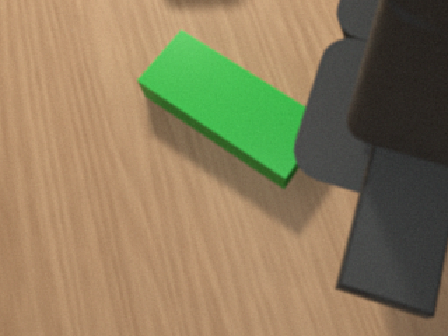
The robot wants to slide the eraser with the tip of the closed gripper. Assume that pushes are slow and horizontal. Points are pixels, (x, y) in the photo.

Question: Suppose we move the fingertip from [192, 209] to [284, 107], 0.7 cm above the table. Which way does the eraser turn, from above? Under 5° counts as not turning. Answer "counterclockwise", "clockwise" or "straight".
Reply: counterclockwise
